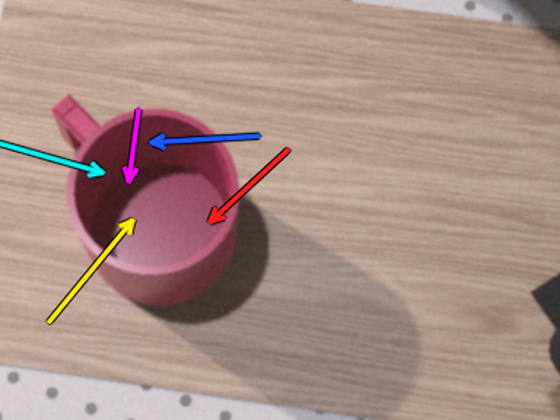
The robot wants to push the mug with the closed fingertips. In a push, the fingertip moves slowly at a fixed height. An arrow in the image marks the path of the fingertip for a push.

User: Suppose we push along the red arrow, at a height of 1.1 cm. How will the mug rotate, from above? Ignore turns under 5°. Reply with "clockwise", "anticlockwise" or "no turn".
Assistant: clockwise
